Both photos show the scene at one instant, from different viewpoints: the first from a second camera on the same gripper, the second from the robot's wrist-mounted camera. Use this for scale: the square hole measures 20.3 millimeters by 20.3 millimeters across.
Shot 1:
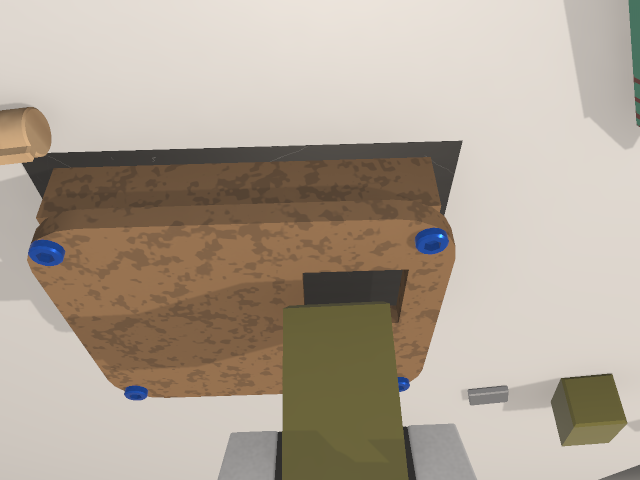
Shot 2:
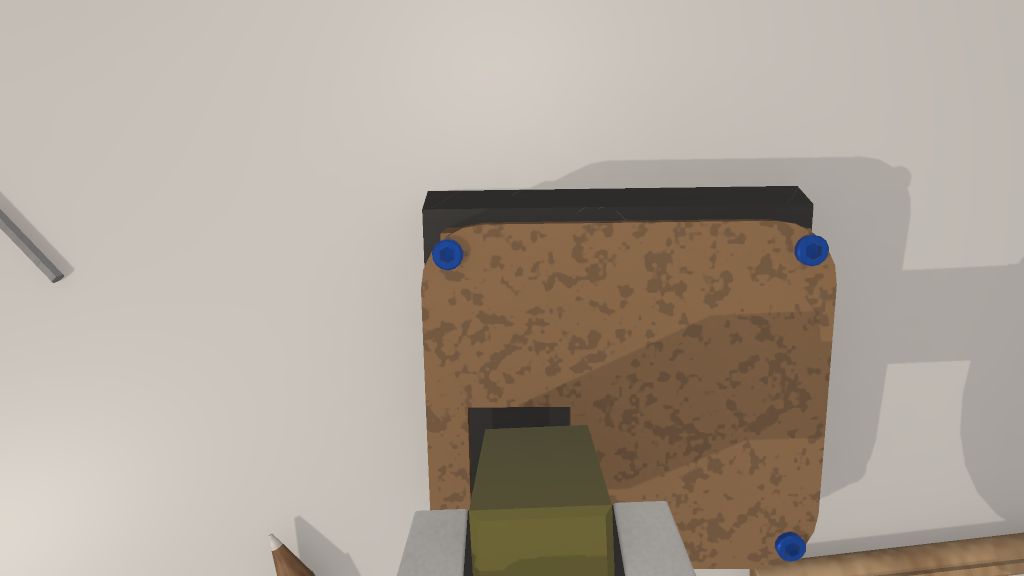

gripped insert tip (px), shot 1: (337, 323)
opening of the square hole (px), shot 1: (353, 299)
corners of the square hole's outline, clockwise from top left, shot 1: (302, 272), (408, 269), (398, 322), (305, 325)
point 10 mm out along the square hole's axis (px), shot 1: (357, 343)
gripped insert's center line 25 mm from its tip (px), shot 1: (343, 456)
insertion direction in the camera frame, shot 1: [-0.03, -0.78, 0.62]
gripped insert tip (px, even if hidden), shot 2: (538, 474)
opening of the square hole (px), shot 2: (519, 455)
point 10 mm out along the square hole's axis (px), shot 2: (518, 478)
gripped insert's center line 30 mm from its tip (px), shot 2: (542, 553)
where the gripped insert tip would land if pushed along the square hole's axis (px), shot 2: (538, 460)
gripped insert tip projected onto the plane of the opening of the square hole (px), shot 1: (335, 297)

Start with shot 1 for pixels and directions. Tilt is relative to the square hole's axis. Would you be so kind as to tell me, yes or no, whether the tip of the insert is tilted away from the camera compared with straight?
No

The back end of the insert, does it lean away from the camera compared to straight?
Yes

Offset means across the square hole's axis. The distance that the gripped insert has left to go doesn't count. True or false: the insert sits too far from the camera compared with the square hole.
False

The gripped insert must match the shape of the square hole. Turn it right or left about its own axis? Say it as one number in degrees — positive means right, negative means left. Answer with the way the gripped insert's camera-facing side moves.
+2

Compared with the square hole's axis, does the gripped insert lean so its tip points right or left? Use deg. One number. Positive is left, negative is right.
0

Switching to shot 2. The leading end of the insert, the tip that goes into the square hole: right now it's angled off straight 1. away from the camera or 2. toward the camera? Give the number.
1

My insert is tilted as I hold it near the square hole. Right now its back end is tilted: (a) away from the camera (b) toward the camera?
b
